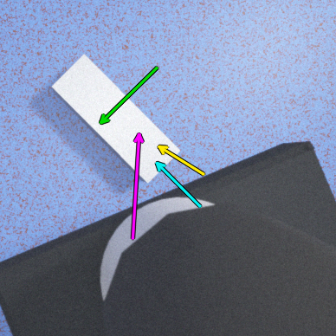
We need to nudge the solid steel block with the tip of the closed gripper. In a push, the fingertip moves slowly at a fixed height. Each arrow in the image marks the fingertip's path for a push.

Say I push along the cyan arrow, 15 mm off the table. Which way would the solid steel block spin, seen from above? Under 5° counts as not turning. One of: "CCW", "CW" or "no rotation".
no rotation
